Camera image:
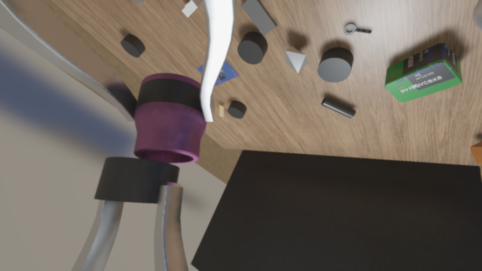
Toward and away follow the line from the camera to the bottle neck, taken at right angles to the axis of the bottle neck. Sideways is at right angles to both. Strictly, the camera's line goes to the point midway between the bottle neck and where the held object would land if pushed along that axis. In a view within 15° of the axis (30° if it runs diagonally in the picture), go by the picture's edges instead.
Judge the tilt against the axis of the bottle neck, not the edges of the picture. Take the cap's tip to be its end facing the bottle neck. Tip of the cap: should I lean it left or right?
Left.

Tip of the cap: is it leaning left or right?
Right.

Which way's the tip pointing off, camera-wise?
Toward the camera.

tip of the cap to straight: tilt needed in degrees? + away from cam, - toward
+3°

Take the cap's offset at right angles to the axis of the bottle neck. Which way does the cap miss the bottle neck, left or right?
left

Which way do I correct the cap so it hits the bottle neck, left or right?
right

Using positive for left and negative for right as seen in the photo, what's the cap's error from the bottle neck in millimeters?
+12.4 mm
